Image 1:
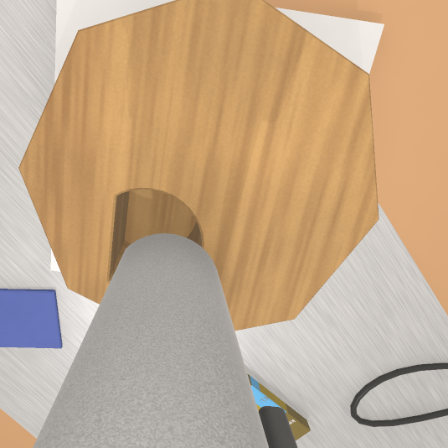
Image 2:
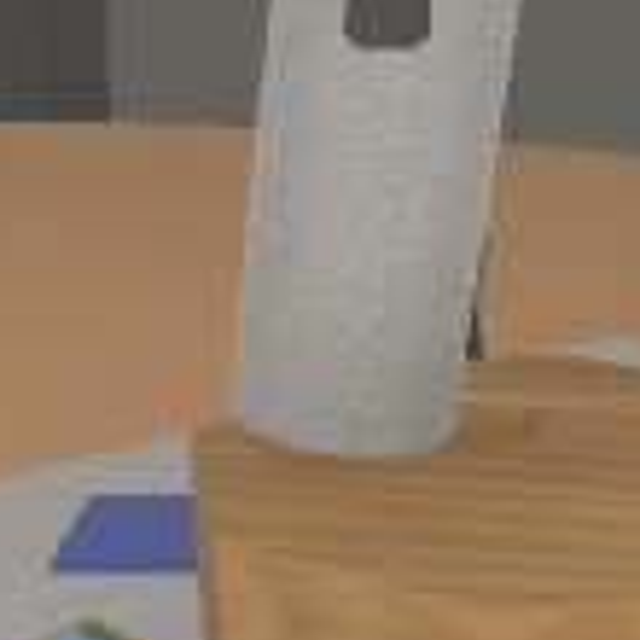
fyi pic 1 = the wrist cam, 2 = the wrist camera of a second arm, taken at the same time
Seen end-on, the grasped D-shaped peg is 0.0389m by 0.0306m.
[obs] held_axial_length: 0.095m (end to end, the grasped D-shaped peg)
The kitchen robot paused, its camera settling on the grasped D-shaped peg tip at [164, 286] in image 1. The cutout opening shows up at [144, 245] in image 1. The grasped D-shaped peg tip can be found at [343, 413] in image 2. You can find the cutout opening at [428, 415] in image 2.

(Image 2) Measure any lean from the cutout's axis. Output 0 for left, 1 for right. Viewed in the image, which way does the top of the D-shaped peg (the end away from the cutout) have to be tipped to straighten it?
0
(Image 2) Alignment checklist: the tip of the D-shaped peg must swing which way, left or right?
right
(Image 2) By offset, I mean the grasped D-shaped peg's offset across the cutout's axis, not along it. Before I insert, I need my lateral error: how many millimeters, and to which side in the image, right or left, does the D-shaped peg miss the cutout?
15.0 mm, left
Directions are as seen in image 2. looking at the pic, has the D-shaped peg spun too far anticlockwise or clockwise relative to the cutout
anticlockwise
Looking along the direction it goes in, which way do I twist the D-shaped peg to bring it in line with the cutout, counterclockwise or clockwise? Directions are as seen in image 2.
Twist it 17° clockwise.
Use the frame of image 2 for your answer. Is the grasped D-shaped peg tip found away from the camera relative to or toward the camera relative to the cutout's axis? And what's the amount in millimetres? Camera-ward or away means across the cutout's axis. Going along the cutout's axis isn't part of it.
Toward, 6.1 mm
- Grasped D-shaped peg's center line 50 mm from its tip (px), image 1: [157, 372]
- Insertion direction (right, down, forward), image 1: [0.03, -0.36, 0.93]
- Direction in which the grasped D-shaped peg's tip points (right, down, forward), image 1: [0.02, -0.25, 0.97]
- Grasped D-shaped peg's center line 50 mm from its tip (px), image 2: [378, 129]
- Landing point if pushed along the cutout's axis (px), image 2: [343, 427]
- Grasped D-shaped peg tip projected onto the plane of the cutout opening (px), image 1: [165, 282]
